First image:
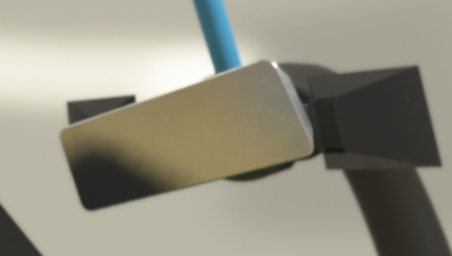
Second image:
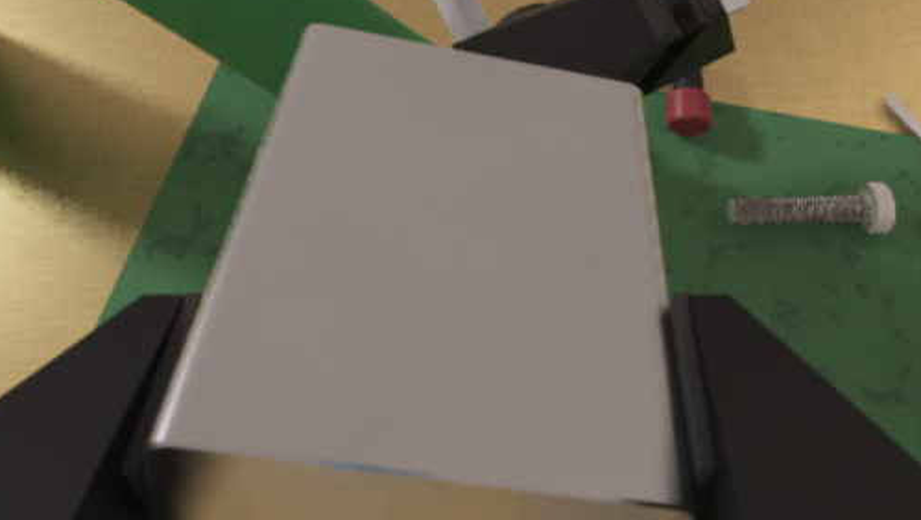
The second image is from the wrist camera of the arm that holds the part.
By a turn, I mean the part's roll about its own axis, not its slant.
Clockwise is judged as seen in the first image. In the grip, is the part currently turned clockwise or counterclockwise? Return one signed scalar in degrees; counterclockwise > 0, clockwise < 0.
13
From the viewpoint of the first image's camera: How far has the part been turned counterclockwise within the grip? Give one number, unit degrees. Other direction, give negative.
13
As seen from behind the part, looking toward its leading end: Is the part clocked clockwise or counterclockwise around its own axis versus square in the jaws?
clockwise
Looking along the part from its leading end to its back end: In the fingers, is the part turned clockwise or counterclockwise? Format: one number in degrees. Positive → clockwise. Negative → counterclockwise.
-13
